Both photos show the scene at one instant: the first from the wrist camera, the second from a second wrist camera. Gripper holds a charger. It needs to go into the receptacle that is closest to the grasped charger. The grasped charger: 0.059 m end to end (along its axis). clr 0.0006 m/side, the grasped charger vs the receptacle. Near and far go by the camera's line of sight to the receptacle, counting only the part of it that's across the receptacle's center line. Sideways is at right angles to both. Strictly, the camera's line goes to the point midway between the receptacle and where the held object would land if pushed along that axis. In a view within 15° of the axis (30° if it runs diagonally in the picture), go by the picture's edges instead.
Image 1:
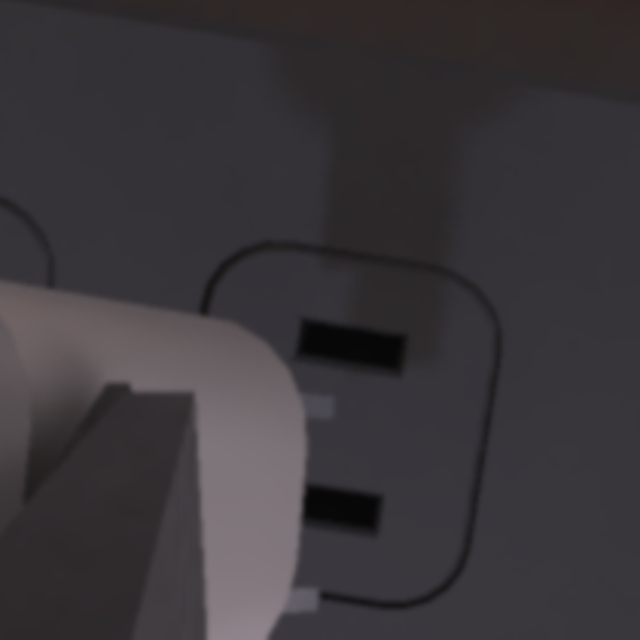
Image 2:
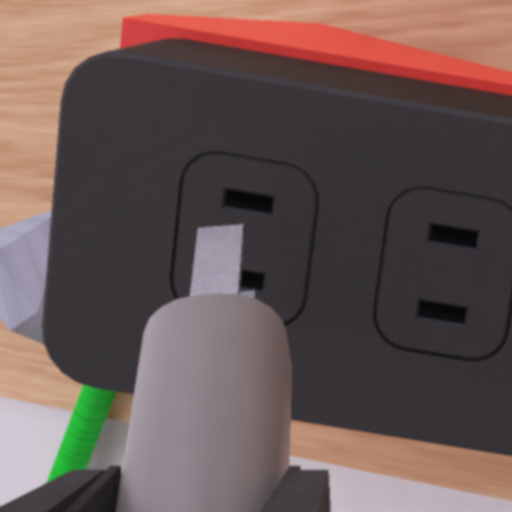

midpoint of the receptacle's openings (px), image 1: (336,428)
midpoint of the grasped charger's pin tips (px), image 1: (284,501)
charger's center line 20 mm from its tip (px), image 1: (163,497)
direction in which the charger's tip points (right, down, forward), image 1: [0.19, 0.23, 0.95]
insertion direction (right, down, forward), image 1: [0.00, -0.21, 0.98]
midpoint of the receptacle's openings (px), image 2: (243,241)
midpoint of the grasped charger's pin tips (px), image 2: (227,262)
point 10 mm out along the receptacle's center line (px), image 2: (224,256)
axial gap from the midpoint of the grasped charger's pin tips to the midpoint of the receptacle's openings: 13 mm
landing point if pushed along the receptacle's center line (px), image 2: (252,242)
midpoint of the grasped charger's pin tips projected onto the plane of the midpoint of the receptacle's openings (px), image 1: (318,424)
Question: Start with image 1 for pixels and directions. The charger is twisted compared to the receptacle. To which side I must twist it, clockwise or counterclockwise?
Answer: Clockwise
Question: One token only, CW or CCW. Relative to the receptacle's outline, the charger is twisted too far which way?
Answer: CCW
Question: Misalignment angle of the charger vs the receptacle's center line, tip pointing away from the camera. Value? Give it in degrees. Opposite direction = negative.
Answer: 20
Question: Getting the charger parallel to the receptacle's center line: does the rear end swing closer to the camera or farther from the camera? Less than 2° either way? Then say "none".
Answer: farther
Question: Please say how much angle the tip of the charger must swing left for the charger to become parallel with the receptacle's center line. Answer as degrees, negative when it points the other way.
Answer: 20
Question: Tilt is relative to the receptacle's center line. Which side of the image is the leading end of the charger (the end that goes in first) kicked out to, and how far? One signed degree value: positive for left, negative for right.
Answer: -20°
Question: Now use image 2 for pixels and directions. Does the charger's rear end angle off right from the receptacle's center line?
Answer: yes
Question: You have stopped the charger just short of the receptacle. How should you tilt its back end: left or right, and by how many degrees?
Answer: Left, 11°
